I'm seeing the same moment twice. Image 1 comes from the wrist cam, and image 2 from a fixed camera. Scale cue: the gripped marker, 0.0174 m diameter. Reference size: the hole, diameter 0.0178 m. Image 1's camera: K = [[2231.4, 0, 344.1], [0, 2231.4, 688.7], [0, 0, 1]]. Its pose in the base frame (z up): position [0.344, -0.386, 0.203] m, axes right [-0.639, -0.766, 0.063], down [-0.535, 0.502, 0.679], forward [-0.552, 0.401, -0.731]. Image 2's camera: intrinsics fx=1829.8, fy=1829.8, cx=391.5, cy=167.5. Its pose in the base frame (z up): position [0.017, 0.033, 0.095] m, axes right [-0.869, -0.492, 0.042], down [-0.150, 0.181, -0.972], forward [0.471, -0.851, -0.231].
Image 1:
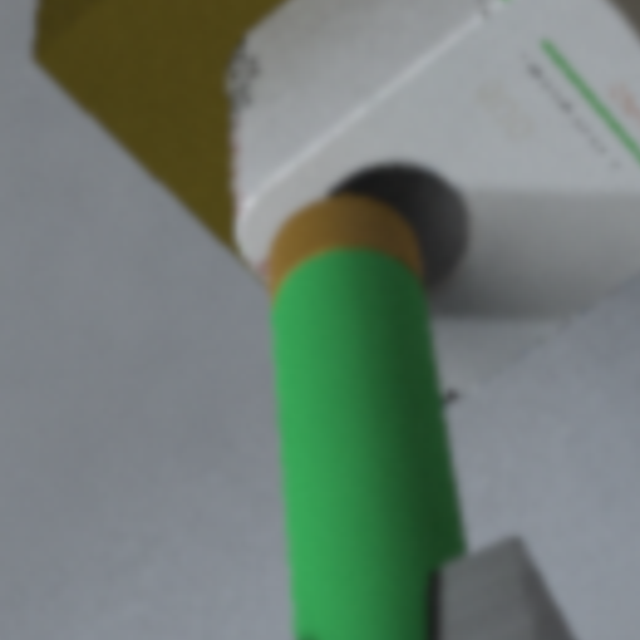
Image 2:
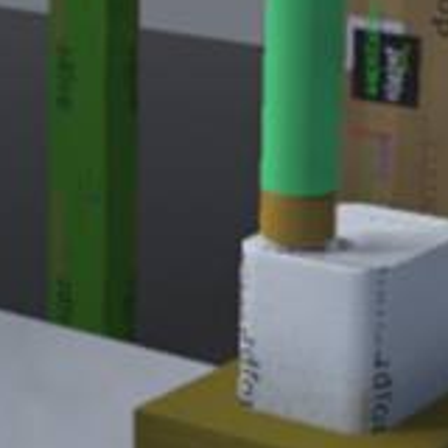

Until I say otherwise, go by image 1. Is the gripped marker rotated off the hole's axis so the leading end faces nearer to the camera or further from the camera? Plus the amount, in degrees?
Further, 0.2°
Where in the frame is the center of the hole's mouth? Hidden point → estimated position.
(394,236)
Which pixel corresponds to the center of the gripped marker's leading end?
(342,257)
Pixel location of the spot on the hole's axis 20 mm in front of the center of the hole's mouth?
(409,334)
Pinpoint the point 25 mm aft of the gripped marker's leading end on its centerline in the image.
(357,383)
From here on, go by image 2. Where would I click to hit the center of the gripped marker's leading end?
(298,237)
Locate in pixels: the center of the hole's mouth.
(321,241)
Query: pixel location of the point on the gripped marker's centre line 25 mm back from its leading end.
(301,130)
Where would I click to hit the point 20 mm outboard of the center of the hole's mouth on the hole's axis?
(324,156)
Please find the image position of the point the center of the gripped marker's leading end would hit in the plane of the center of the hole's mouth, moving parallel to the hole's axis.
(298,244)
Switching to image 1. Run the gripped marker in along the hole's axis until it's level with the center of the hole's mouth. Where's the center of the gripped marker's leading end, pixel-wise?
(341,250)
